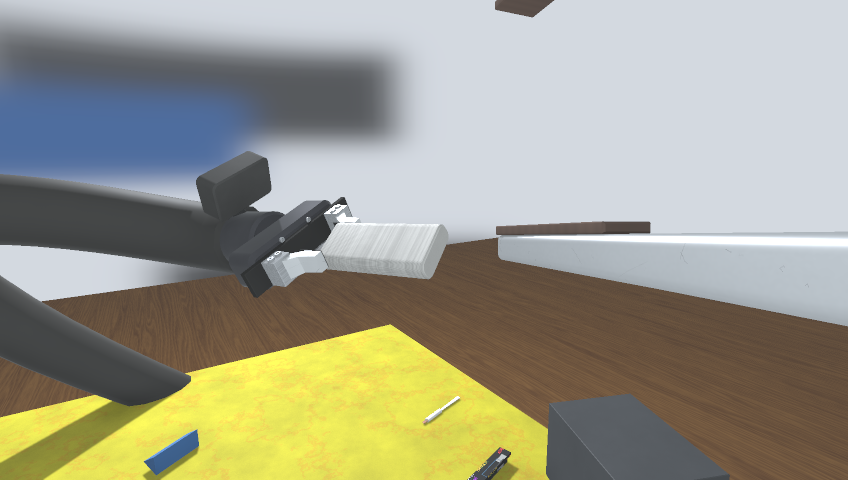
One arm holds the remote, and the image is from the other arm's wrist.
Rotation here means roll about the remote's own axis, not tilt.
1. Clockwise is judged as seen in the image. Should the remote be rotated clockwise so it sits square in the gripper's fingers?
yes

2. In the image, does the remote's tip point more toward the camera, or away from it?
toward

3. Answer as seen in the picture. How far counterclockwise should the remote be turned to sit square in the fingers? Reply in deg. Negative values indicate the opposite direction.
-19
